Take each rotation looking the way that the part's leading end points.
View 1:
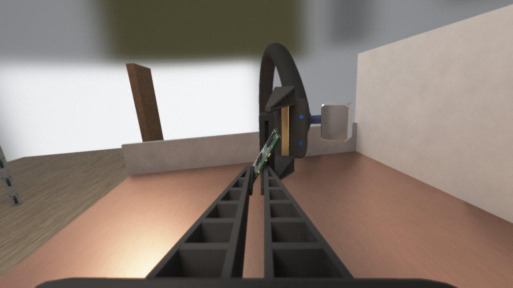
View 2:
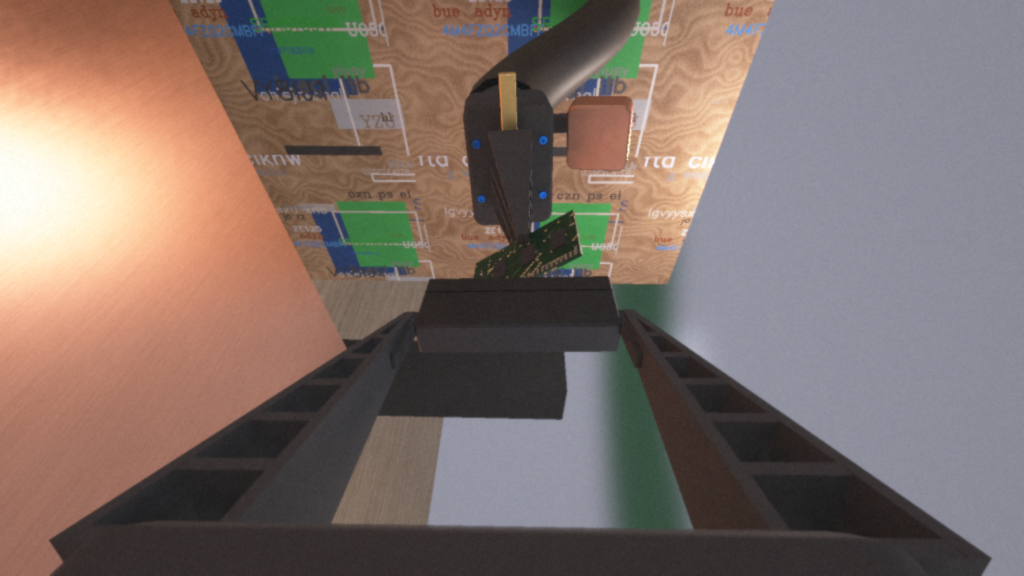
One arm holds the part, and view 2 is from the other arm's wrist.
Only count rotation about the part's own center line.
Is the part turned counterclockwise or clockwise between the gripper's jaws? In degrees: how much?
Clockwise, 31°
